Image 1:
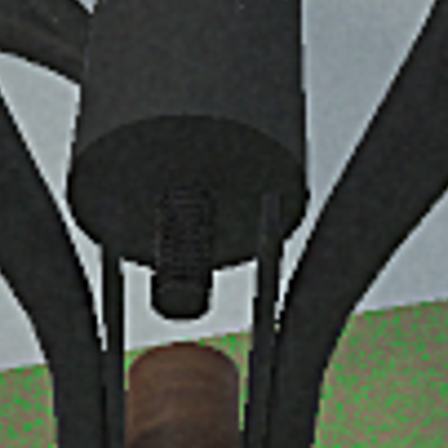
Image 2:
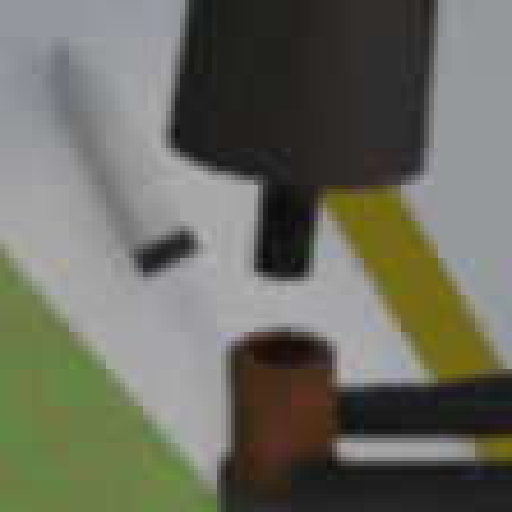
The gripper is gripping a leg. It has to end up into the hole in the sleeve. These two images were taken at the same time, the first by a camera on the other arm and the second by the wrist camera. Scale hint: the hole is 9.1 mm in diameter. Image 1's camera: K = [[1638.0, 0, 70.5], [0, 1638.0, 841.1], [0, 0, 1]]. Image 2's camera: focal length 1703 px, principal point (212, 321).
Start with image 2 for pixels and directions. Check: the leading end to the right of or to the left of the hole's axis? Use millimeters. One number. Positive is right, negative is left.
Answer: -0.1
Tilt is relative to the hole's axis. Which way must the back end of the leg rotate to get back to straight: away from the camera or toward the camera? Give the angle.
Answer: Toward the camera, 3°
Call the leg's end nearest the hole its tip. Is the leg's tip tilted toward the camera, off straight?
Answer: Yes.
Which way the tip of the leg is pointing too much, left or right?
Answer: It points too much to the left.
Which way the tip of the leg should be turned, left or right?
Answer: It should be turned to the right.
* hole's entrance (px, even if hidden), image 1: (182, 376)
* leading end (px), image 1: (180, 305)
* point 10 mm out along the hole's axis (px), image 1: (181, 312)
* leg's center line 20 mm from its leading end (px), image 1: (188, 172)
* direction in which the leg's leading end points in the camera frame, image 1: [-0.07, 0.96, -0.27]
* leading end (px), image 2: (281, 271)
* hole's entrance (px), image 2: (281, 350)
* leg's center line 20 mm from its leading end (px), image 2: (299, 116)
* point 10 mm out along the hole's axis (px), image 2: (281, 278)
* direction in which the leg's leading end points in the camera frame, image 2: [-0.09, 0.92, 0.38]
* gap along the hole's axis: 11.1 mm
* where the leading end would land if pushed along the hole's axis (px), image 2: (281, 351)
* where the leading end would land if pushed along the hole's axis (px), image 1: (181, 376)
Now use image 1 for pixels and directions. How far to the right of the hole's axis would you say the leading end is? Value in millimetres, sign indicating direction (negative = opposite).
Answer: -0.1
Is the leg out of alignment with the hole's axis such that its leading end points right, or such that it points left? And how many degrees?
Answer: 3° left
